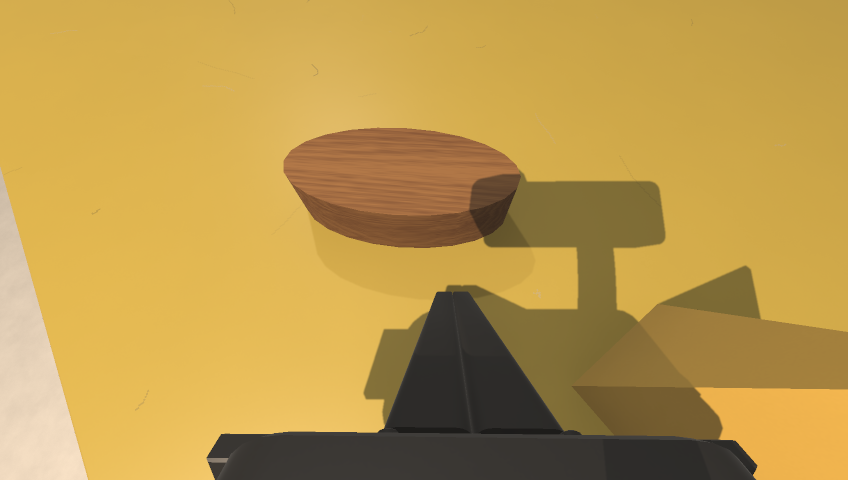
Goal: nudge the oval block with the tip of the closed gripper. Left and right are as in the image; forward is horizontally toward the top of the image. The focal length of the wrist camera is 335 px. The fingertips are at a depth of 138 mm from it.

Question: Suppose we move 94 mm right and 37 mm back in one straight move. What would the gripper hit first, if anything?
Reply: The pyramid

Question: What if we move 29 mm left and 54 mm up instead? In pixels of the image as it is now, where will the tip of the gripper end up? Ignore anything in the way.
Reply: (358, 239)

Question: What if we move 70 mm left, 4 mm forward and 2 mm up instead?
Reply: (283, 285)
